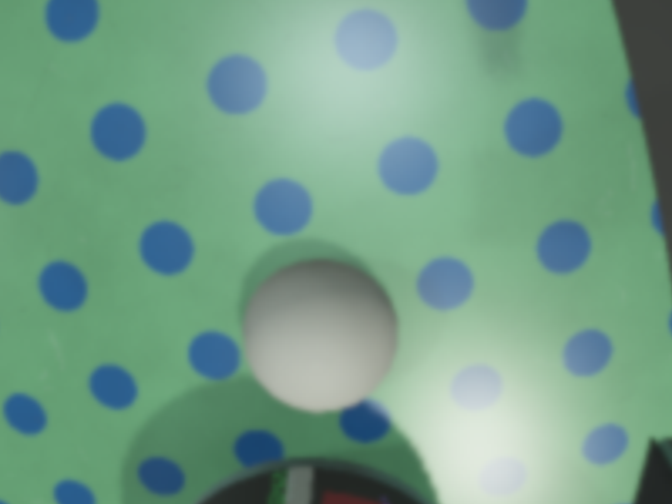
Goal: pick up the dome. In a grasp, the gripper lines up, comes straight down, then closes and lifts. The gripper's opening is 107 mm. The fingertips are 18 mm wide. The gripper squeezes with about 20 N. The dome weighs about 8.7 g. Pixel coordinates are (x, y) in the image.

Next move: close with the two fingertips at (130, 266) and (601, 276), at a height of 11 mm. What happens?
A finger catches its edge, and pushes it aside.
